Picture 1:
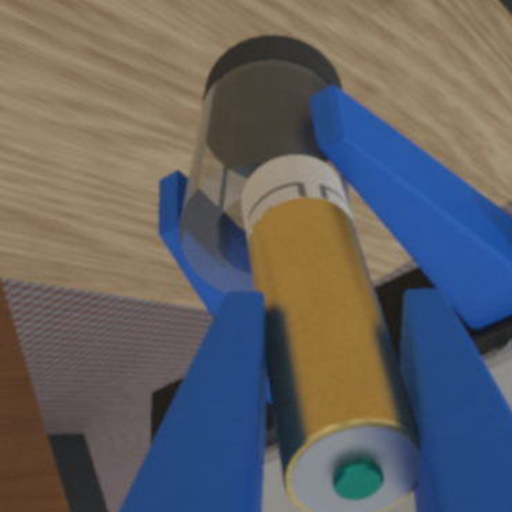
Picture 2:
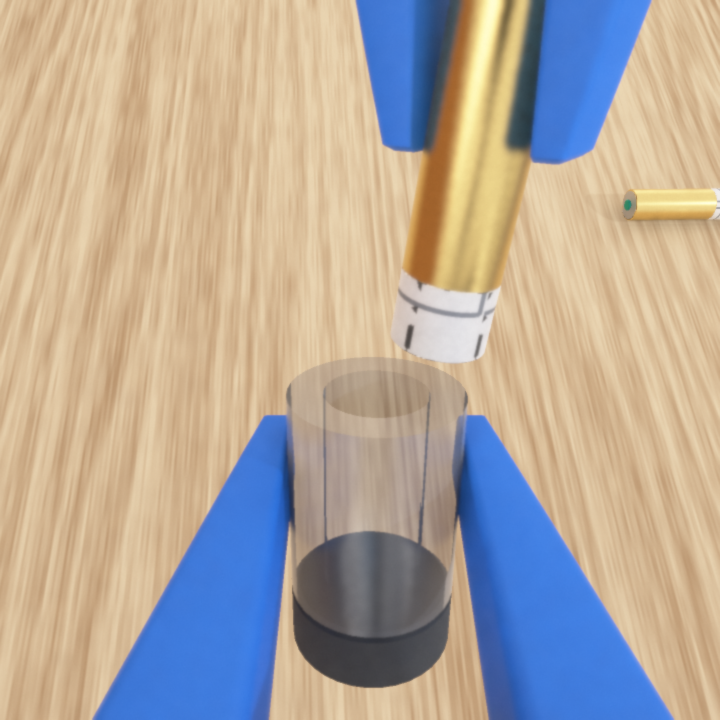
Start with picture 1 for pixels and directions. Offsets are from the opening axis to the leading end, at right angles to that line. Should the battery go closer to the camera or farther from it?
Farther
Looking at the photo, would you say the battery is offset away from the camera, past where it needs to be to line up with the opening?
No
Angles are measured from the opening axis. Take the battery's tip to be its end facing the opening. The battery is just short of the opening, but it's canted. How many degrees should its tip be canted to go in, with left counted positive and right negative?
-8°
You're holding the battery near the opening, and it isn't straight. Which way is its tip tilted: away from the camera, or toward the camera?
away
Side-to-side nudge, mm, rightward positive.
-3.5 mm
